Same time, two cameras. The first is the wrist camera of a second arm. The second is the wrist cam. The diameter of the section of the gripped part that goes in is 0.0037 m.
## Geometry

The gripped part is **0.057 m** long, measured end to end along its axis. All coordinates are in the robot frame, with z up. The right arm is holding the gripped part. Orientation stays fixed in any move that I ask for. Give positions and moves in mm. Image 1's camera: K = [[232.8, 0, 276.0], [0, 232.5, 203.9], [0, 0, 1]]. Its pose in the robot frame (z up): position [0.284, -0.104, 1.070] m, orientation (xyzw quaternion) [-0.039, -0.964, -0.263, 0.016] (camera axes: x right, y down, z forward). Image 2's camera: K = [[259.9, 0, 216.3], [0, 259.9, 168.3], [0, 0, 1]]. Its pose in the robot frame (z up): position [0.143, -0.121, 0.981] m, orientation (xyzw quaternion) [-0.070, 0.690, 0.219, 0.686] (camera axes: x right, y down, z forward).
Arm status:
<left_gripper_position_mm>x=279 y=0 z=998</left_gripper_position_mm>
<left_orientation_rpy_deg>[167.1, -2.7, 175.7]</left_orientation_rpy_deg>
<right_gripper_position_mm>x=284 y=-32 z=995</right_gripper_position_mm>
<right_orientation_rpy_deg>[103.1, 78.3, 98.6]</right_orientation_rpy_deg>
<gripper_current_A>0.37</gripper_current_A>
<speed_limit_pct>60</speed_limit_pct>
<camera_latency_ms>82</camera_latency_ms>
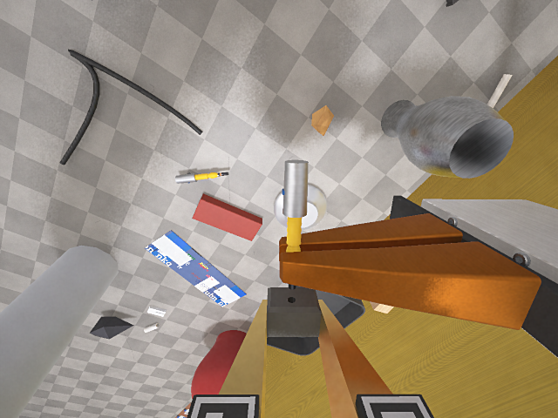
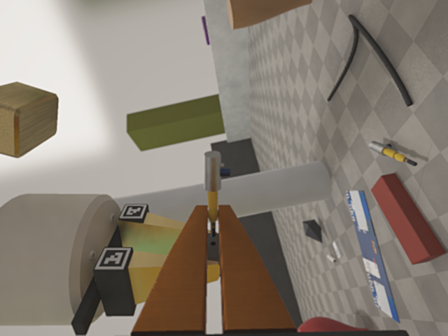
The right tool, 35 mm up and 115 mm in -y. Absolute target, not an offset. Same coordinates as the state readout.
x=284 y=-147 z=1030
